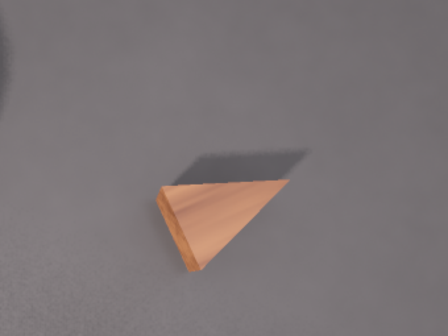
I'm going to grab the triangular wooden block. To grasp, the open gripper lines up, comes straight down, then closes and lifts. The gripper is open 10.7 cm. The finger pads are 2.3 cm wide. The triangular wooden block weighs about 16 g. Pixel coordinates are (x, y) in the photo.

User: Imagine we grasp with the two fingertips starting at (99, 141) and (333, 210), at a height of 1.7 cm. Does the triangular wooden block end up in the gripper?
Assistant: Yes
